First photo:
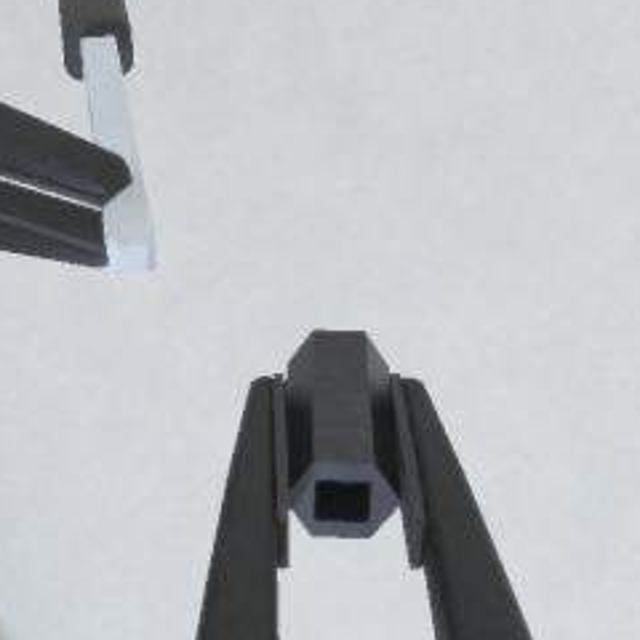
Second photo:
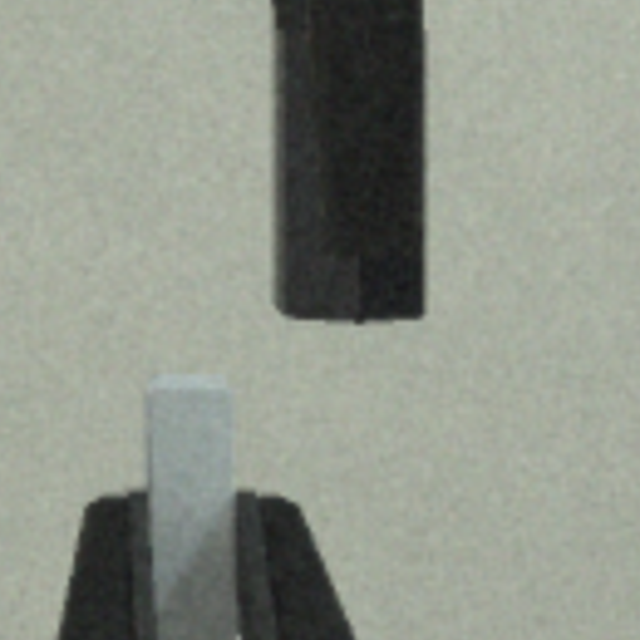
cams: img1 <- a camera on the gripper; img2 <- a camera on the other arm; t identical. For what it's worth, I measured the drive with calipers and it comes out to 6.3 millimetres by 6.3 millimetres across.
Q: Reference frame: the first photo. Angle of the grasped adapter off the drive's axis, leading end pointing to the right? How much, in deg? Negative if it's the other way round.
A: +13

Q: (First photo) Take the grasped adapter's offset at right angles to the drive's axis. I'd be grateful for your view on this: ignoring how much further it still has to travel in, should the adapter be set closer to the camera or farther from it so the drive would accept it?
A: closer

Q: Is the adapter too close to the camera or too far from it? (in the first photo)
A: Too far

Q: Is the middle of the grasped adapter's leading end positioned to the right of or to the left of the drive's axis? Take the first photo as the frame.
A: Right

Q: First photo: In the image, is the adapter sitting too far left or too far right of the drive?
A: Right

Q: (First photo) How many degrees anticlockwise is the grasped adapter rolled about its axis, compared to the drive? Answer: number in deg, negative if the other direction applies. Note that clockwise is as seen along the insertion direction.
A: 0

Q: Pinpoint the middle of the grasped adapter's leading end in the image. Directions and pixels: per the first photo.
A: (337,364)

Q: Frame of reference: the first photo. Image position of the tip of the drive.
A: (133,258)

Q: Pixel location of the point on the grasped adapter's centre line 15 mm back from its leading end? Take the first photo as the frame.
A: (340,442)

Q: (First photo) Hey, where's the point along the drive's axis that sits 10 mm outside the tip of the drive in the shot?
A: (140,303)

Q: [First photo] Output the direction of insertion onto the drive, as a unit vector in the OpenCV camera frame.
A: [-0.17, -0.45, 0.87]

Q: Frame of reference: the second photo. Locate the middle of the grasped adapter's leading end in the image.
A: (347,313)

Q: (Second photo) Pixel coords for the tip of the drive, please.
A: (186,376)

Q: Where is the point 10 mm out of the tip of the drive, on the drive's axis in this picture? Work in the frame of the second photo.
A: (183,241)

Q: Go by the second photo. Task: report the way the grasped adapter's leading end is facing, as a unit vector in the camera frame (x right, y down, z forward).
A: [-0.01, 1.00, -0.03]

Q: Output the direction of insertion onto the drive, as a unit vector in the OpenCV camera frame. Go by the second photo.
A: [0.00, 0.97, -0.25]

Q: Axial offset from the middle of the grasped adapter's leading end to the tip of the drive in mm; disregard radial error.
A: 7.2 mm

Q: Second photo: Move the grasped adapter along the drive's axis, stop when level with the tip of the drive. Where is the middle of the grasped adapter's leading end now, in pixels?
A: (350,397)

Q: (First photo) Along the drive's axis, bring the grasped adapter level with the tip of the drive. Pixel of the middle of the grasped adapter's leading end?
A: (324,331)
